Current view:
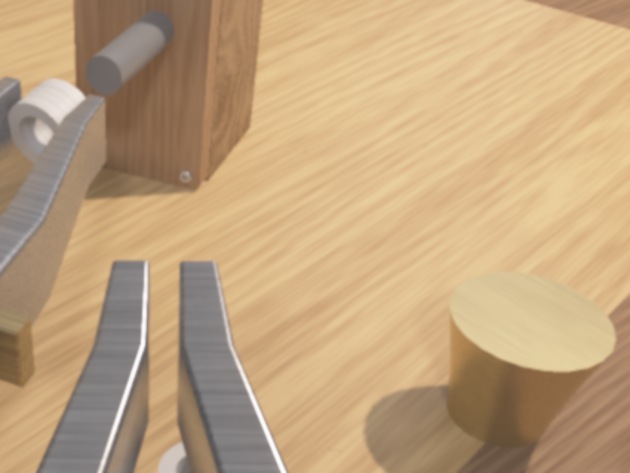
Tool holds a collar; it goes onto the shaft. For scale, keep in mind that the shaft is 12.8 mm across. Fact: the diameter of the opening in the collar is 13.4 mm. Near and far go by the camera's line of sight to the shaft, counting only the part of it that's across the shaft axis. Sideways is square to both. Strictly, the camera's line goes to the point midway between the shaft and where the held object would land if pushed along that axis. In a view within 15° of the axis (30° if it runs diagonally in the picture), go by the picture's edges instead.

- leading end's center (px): [66, 111]
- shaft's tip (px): [103, 75]
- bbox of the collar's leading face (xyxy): [36, 78, 96, 143]
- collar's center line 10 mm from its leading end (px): [46, 129]
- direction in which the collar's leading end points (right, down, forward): [0.54, -0.64, 0.55]
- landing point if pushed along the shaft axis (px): [103, 79]
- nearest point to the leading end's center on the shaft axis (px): [66, 107]
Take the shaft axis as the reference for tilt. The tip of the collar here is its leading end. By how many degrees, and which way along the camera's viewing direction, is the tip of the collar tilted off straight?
11.7° toward the camera
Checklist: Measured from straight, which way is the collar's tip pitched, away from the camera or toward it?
The tip is pitched 11.7° toward the camera.
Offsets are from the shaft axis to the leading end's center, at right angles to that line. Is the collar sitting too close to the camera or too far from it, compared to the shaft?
Too far
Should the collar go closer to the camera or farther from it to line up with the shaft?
Closer
